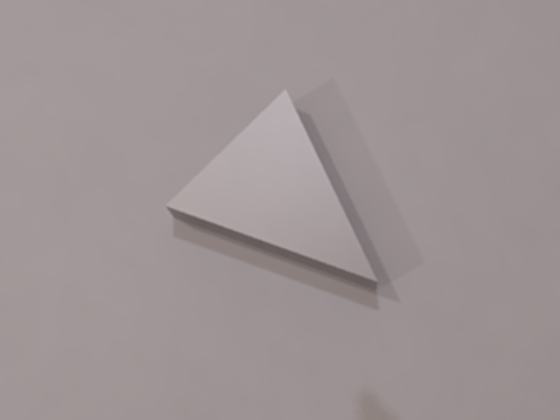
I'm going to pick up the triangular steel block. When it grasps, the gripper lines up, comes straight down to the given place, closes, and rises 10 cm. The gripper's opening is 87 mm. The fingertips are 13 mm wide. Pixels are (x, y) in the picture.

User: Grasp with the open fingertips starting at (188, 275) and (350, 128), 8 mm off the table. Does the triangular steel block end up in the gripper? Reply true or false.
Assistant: true
